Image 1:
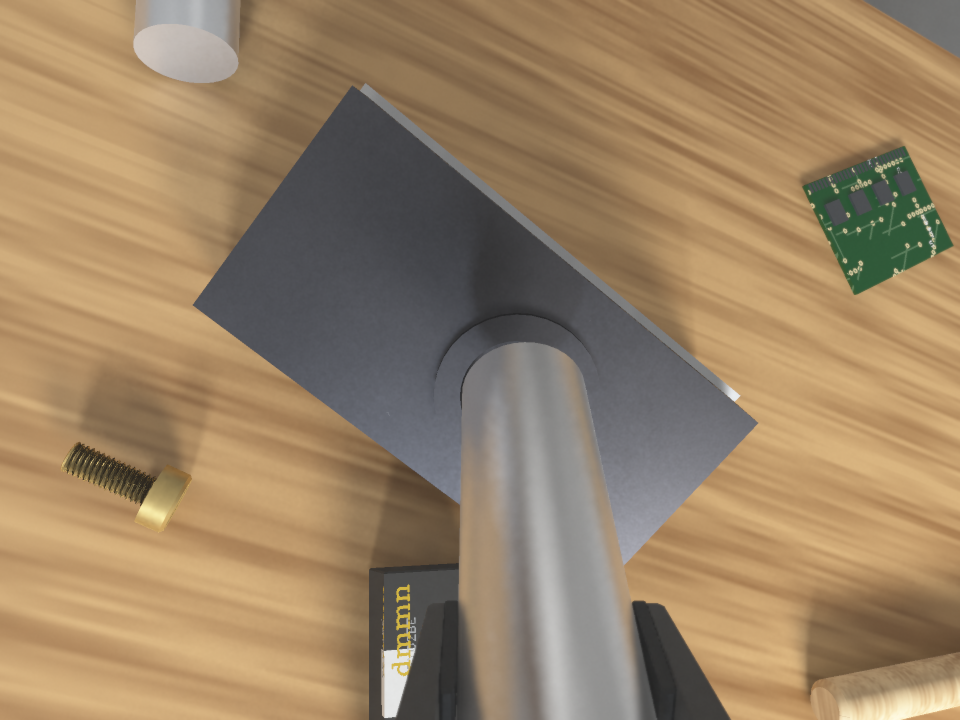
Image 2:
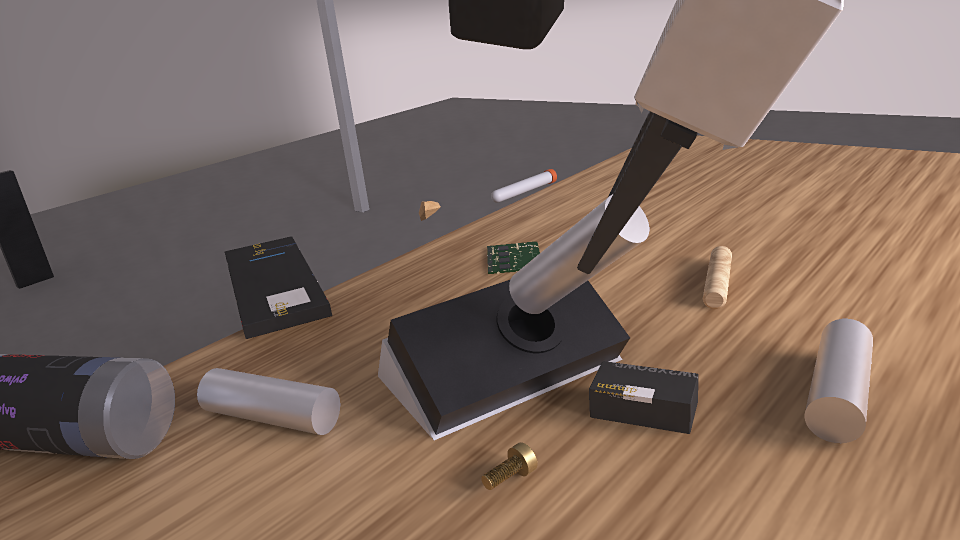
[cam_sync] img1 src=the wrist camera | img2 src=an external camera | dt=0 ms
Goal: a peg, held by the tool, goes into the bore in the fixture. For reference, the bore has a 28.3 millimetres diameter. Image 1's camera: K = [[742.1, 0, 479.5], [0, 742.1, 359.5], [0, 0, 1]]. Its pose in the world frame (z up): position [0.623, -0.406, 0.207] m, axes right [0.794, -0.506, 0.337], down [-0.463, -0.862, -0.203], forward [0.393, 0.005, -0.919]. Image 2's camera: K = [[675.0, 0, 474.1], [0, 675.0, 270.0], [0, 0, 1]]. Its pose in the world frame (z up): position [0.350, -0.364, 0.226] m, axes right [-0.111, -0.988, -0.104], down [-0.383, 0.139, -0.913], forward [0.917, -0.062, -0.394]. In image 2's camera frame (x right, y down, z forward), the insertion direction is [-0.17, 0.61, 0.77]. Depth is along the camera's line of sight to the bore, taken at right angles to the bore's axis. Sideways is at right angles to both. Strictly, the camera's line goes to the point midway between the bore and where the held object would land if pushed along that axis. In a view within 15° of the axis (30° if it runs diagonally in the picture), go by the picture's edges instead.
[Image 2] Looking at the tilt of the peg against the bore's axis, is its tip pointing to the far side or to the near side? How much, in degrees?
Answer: 0 degrees
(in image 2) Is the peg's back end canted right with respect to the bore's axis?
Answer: yes
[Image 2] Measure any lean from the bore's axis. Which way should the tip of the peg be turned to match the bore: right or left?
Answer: Right
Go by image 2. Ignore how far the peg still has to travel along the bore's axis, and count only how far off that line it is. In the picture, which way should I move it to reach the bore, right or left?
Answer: right
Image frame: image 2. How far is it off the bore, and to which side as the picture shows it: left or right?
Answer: 7.6 mm to the left
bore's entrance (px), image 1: (517, 396)
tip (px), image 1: (523, 393)
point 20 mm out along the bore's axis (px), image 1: (521, 422)
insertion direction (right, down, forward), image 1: [0.00, -0.24, 0.97]
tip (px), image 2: (529, 292)
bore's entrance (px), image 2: (531, 321)
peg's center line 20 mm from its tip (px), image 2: (549, 277)
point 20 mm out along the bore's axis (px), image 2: (540, 301)
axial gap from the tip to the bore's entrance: 23.1 mm
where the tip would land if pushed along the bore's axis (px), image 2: (519, 315)
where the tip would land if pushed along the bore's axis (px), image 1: (518, 367)
